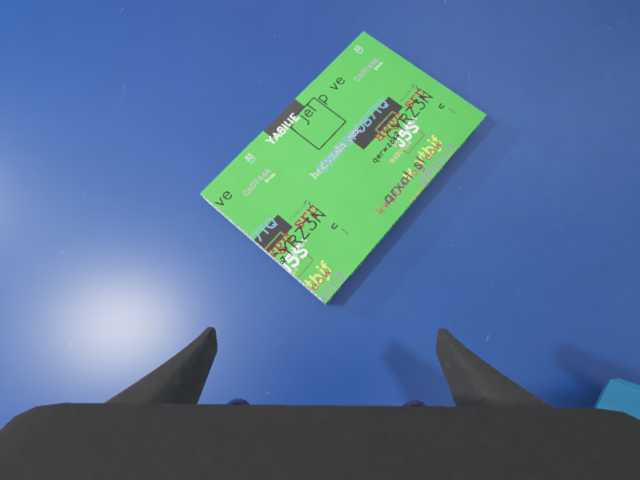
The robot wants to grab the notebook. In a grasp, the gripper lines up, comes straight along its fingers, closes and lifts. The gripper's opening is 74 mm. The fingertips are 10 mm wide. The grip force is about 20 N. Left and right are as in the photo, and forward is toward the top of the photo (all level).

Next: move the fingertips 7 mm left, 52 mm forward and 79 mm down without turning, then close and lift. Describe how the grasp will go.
A finger hits the notebook on the way in.

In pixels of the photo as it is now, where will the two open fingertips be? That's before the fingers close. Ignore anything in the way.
(249, 246) and (377, 247)
